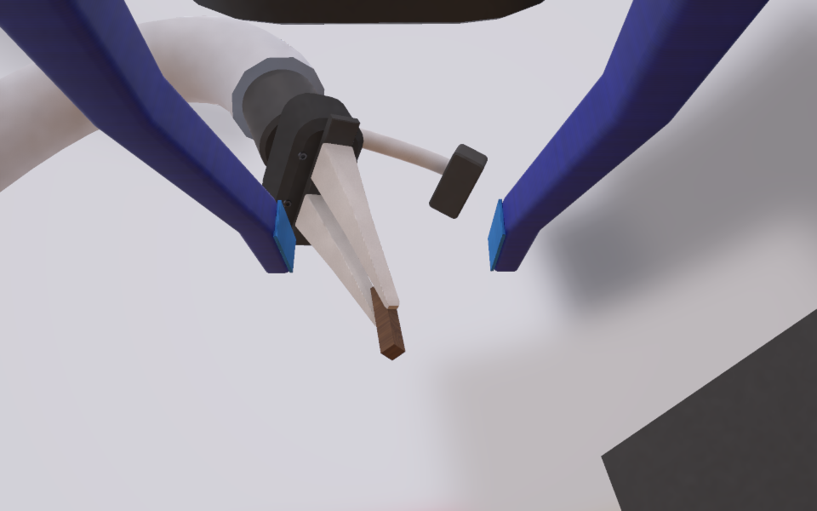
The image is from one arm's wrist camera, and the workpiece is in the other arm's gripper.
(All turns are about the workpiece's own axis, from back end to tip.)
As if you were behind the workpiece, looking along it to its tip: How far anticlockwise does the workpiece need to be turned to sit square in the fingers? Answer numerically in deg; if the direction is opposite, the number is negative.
-28
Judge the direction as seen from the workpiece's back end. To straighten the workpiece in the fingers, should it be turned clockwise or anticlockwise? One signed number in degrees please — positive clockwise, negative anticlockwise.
28
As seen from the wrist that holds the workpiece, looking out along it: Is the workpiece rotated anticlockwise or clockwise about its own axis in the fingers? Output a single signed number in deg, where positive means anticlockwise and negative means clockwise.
28
